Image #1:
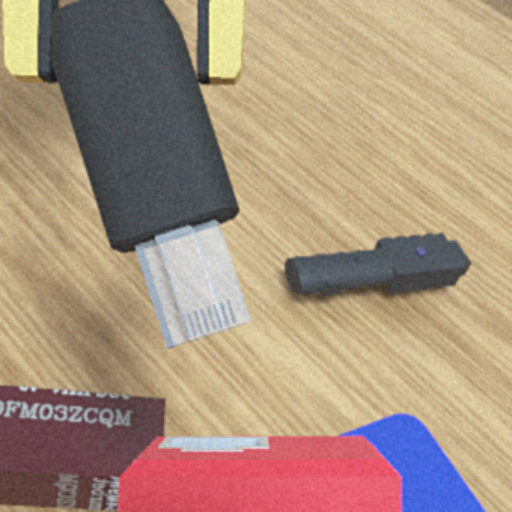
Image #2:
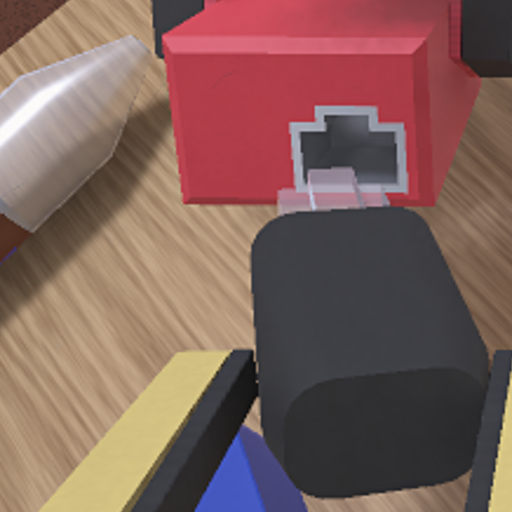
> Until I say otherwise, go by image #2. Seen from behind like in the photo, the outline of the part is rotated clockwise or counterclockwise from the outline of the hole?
clockwise
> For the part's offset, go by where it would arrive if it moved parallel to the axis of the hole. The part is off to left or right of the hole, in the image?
Right
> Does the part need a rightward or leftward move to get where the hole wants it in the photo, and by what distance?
Leftward, 0.9 mm
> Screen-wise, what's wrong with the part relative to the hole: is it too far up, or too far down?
It's too far down on the screen.
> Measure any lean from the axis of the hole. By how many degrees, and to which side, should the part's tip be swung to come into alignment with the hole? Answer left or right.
18 degrees, right
